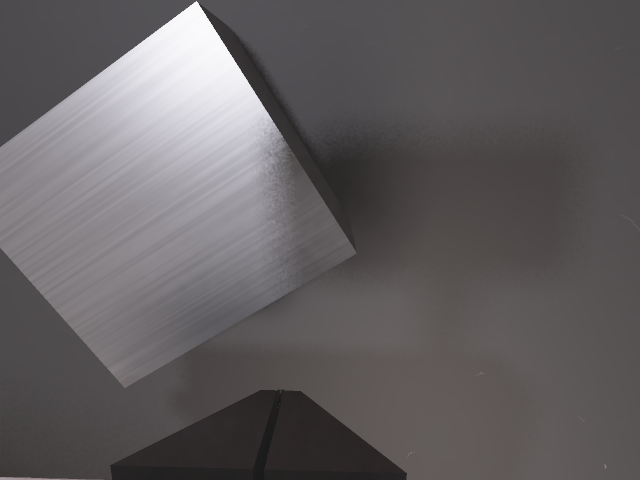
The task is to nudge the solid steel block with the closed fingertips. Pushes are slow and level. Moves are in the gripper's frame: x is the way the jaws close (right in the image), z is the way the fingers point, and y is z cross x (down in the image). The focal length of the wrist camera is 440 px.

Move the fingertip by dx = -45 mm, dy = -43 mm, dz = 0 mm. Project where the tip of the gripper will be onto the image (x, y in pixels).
[109, 254]

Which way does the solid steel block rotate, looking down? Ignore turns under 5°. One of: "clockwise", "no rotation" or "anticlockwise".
clockwise

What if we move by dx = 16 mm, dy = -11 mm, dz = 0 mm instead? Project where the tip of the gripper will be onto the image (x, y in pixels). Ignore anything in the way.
[335, 368]

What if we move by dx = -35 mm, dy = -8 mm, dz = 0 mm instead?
[159, 371]
